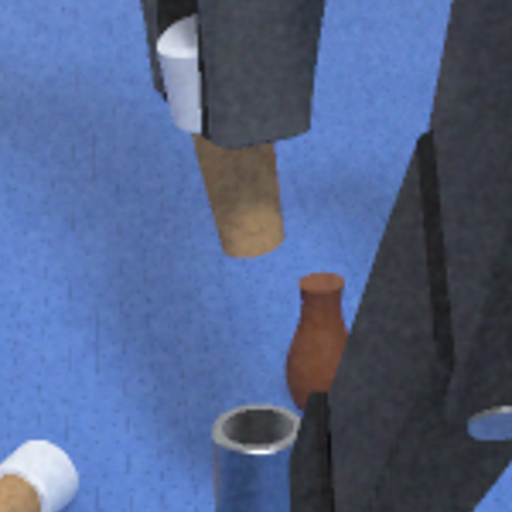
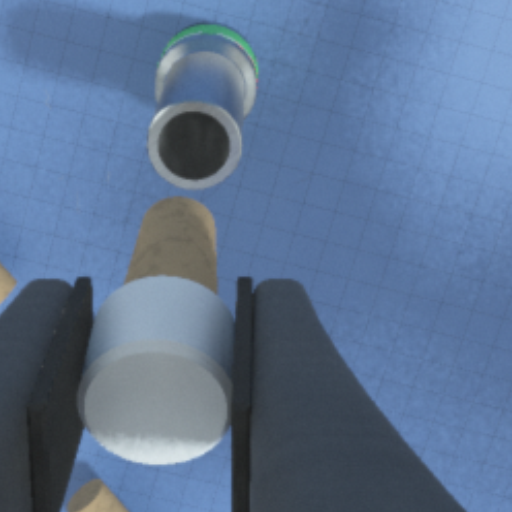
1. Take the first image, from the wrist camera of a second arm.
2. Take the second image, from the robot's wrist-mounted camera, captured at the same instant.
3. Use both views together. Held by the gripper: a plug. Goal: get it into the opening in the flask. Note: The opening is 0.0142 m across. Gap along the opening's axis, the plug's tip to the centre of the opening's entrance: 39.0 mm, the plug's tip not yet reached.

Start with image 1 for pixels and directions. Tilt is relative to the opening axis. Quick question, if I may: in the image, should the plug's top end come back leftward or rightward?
It should come back 9° rightward.

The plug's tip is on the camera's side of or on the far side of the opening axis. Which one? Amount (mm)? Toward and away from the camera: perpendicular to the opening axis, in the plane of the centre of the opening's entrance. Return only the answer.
0.1 mm to the camera's side

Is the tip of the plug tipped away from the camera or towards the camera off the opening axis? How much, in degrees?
4° away

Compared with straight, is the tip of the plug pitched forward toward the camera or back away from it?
The tip is pitched back away from the camera.
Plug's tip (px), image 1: (253, 242)
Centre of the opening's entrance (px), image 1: (257, 427)
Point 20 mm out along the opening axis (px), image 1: (255, 336)
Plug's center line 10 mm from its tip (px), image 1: (243, 191)
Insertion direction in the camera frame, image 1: [0.09, 0.79, 0.60]
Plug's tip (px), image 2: (178, 228)
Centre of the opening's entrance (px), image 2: (193, 146)
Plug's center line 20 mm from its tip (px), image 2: (168, 308)
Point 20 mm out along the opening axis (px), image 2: (186, 183)
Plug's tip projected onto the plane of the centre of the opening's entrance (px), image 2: (194, 146)
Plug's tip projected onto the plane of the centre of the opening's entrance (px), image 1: (257, 427)

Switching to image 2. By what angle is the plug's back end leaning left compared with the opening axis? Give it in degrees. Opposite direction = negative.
-2

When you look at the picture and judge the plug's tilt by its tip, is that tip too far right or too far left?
The tip is too far left.
